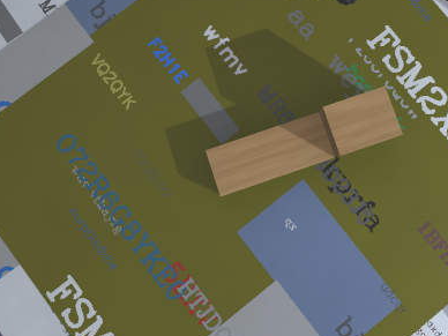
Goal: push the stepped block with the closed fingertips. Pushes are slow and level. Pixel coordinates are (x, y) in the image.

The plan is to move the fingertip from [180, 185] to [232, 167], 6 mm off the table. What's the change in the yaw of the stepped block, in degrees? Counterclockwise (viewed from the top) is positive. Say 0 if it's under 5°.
0
